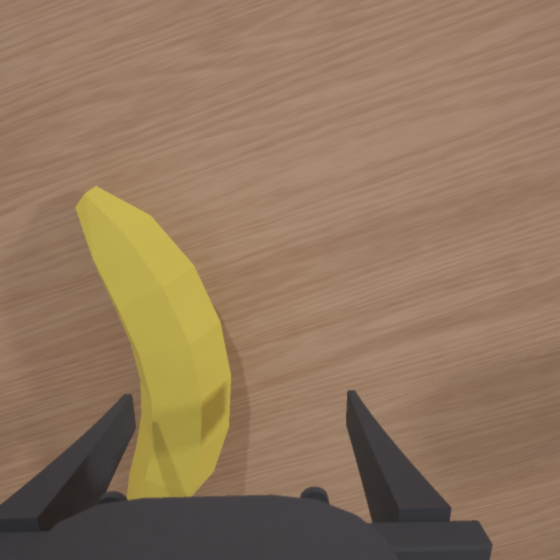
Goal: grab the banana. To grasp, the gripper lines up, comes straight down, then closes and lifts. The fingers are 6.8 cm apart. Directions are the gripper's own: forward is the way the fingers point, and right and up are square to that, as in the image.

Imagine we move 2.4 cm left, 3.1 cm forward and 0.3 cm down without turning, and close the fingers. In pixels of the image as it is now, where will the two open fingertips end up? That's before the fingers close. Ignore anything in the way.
[99, 370] and [271, 367]

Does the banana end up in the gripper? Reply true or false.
true
